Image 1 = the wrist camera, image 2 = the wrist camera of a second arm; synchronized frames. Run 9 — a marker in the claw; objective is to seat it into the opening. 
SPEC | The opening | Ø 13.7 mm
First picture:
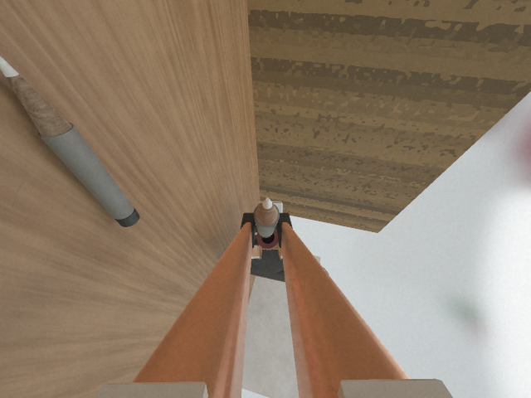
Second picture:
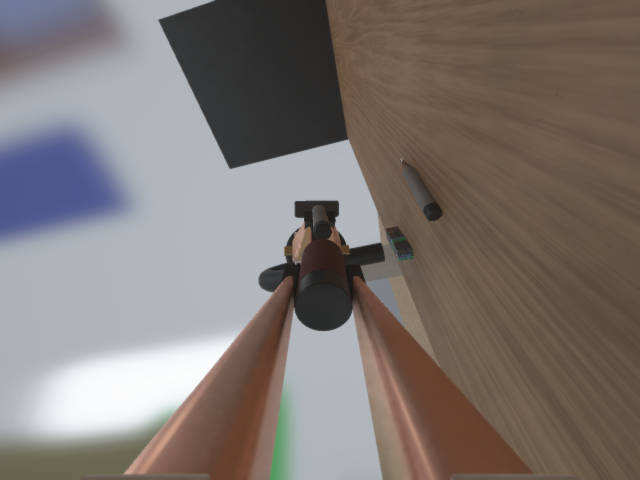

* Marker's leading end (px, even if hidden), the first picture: [265, 229]
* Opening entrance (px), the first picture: [267, 236]
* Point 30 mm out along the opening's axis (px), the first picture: [266, 233]
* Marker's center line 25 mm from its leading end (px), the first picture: [265, 225]
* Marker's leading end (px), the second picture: [322, 232]
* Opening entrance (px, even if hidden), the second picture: [322, 257]
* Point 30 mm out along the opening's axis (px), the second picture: [322, 239]
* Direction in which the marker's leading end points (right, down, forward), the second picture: [0.05, 0.33, -0.94]
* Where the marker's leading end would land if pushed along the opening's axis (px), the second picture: [323, 254]
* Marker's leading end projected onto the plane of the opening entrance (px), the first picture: [267, 235]
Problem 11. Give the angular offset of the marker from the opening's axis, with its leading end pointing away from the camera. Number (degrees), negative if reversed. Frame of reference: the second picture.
-1
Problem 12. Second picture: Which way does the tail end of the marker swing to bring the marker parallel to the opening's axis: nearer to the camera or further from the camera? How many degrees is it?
1° nearer
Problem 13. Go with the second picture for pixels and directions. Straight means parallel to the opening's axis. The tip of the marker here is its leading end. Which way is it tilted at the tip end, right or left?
right
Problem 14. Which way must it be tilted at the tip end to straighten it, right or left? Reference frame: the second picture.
left
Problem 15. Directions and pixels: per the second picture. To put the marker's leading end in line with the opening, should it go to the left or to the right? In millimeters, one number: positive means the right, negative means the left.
-0.7
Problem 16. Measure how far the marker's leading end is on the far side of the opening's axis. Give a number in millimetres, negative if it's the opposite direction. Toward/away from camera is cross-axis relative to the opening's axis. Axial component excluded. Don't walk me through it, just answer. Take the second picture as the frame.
-1.8
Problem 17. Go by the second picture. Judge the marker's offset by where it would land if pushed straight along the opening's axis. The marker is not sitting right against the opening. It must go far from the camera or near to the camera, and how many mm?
Far from the camera, by 1.8 mm.
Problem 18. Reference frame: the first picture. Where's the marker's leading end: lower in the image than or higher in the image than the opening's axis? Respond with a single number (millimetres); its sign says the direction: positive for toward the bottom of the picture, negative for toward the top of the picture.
-1.8
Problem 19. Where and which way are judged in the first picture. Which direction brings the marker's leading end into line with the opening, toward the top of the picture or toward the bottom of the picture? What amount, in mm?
1.8 mm down
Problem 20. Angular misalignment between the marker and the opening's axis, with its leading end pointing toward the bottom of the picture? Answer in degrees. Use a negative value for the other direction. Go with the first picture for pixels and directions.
-1
